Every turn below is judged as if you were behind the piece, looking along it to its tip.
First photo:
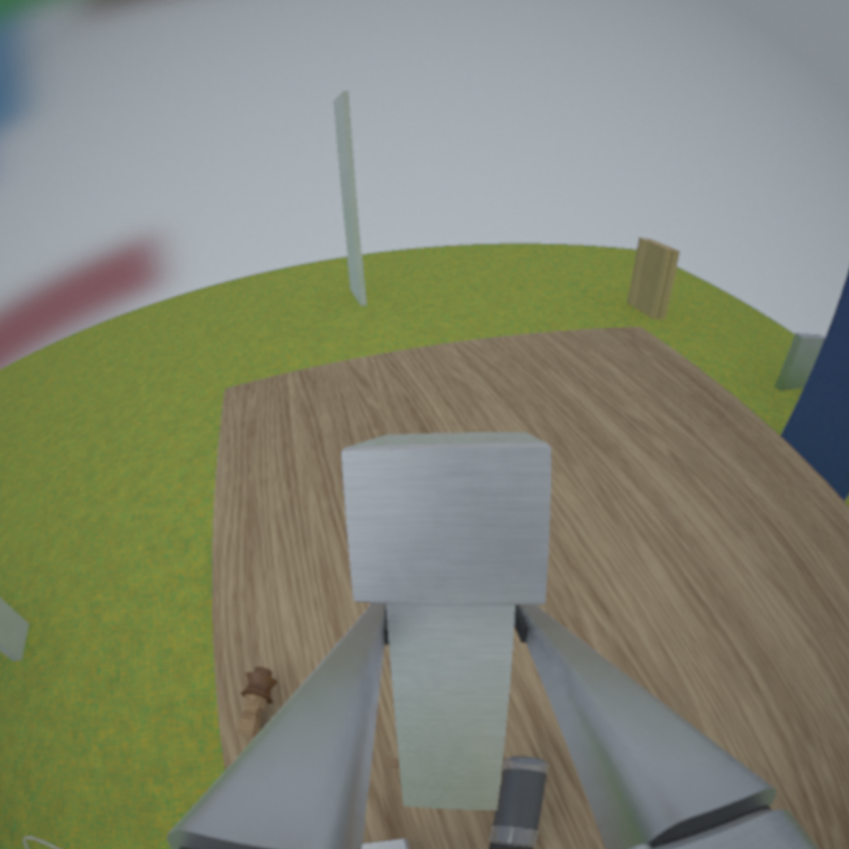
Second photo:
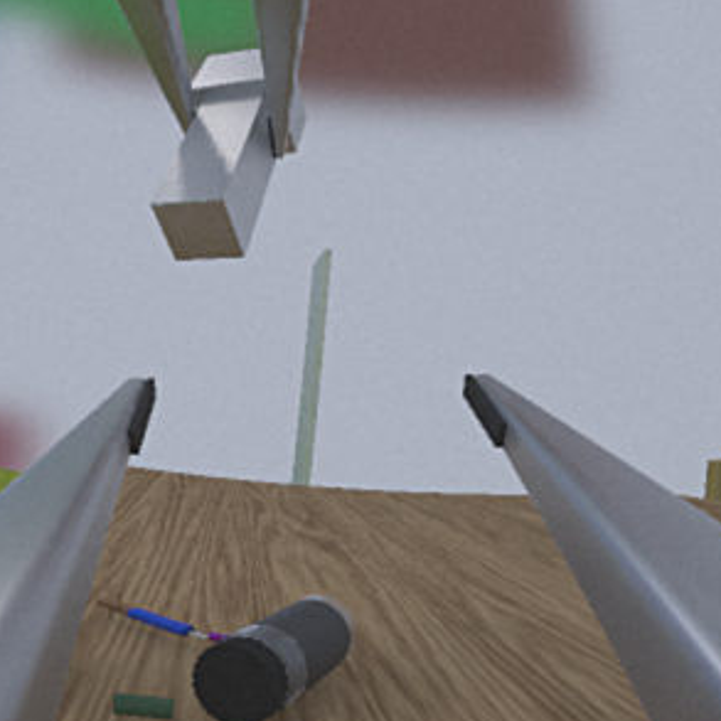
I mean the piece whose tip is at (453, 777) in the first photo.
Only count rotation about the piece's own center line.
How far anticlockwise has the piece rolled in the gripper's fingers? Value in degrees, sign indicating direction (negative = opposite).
-8

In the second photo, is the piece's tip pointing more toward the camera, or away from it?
toward

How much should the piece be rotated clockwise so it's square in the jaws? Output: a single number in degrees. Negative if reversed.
-8
